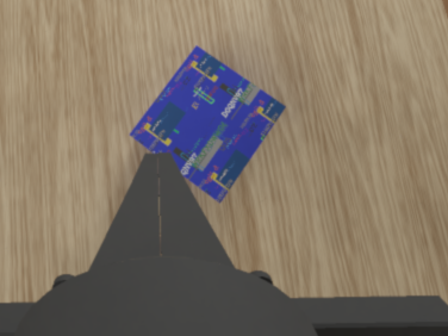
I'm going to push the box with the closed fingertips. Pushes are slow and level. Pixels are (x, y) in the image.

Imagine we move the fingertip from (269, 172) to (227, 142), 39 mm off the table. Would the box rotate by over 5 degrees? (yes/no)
no
